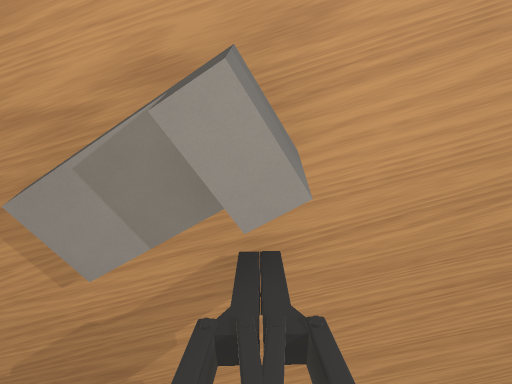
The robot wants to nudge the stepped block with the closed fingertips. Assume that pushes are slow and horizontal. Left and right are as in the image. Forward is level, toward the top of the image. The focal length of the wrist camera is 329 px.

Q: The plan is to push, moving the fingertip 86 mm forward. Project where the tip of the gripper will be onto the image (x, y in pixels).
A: (262, 94)

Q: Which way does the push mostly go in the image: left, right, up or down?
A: up

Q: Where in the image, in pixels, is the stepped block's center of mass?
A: (171, 170)

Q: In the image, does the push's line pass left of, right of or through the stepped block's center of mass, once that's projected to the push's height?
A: Right of it

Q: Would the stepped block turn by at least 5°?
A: Yes
